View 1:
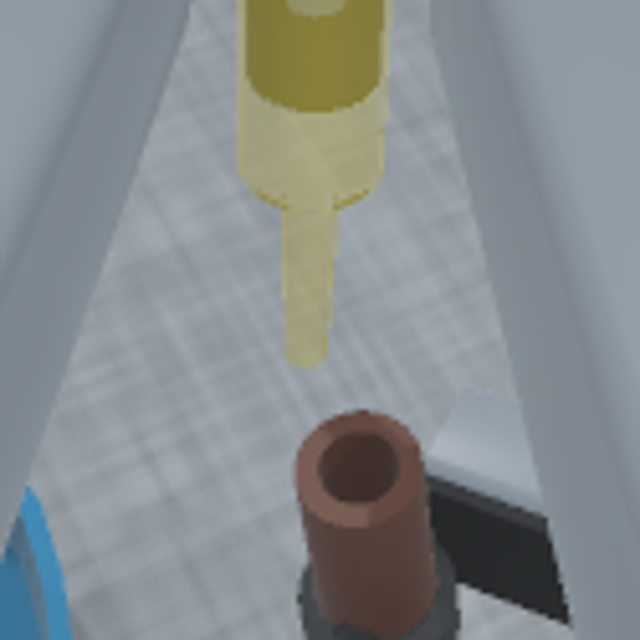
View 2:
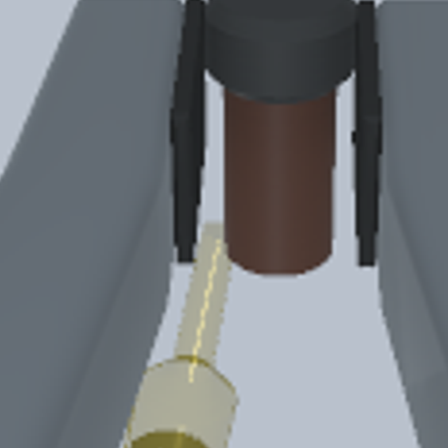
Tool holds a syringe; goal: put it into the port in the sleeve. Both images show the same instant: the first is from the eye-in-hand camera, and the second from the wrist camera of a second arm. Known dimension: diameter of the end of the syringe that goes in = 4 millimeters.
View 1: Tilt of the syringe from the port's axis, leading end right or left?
left

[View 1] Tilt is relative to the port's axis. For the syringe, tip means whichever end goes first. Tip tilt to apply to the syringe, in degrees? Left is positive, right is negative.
-8°

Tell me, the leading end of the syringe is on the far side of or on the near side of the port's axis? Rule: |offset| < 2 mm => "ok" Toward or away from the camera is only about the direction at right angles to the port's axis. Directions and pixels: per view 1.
far side

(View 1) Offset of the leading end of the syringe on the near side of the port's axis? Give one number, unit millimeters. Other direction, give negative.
-8.5

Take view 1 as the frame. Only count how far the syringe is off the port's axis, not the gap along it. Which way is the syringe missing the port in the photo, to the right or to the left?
It's missing it to the left.

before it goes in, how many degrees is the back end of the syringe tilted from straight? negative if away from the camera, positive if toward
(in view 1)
-8°

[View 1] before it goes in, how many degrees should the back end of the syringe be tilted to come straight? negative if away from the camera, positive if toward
+8°
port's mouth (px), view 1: (358, 467)
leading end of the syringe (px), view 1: (305, 351)
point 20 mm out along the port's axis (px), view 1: (333, 303)
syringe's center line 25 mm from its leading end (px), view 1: (312, 92)
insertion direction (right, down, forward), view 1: [0.06, 0.74, 0.67]
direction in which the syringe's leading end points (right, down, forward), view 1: [-0.05, 0.83, 0.55]
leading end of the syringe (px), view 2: (220, 230)
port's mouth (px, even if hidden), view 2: (278, 246)
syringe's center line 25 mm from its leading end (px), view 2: (176, 443)
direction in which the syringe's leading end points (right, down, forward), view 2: [0.20, -0.87, -0.46]
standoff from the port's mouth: 2.9 mm
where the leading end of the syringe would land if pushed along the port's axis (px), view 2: (219, 203)
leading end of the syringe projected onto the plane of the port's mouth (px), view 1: (309, 374)

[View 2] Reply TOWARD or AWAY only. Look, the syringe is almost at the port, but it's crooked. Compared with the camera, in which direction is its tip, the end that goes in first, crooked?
AWAY

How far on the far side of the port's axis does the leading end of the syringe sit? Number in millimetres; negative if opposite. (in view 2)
7.2

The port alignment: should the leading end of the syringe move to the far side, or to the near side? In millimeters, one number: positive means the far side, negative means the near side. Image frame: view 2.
-7.2

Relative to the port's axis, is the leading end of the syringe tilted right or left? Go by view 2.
right

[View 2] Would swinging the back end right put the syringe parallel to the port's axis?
yes
